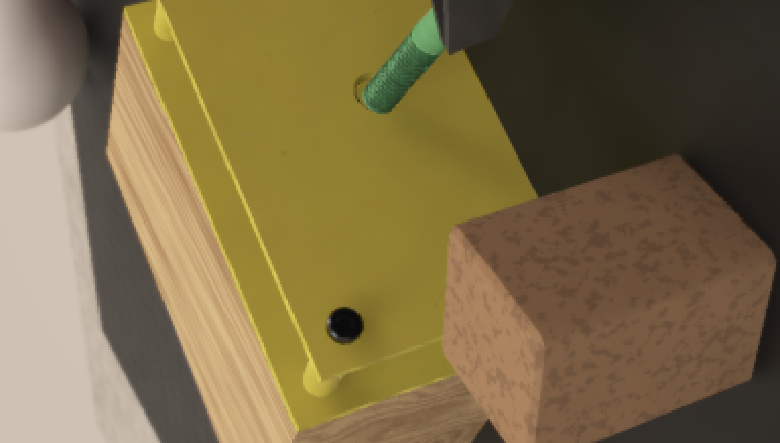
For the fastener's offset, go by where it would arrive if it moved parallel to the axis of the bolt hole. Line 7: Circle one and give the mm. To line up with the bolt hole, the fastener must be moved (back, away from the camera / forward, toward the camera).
Back, away from the camera, 3 mm
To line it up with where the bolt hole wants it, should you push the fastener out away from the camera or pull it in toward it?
Push out
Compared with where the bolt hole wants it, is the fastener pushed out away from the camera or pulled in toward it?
Pulled in
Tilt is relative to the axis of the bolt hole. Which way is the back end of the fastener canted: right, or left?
It's canted right.
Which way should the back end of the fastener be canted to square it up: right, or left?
It should be canted left.
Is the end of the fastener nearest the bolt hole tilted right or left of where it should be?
left
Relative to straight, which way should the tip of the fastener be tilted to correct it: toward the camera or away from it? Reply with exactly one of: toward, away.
away
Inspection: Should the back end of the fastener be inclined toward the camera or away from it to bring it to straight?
The back end should be inclined 7.4° toward the camera.
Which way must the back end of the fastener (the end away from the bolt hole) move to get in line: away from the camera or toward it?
Toward it
